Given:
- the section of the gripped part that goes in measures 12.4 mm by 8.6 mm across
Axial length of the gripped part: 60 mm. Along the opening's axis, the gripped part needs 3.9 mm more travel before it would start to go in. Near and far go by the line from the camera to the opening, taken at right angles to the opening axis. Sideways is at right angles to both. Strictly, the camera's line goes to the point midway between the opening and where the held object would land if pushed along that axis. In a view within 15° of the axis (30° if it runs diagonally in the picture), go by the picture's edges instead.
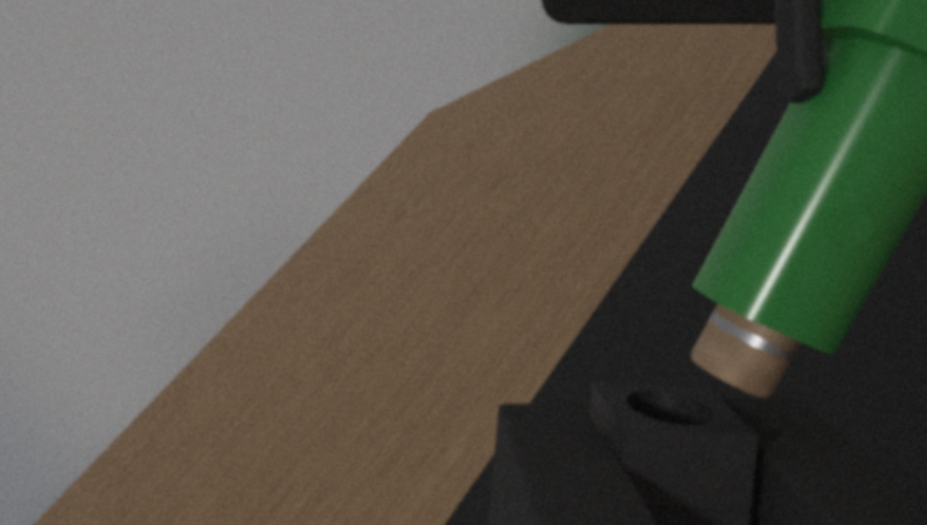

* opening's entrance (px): [668, 407]
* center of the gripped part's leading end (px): [728, 376]
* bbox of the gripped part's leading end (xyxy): [691, 356, 767, 398]
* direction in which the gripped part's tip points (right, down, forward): [-0.39, 0.90, 0.20]
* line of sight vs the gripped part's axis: 83°
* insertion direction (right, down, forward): [-0.01, 0.99, 0.16]
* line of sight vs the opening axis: 74°
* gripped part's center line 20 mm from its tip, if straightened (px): [743, 202]
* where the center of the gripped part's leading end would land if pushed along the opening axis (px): [725, 409]
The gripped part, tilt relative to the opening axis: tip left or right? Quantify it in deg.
left, 21°
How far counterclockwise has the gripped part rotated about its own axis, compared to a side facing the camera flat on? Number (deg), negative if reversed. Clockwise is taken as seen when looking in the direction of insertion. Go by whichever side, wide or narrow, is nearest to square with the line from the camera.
22
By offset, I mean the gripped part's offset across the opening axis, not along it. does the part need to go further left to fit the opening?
yes
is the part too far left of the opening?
no
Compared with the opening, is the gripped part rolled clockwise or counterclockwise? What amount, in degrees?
0°
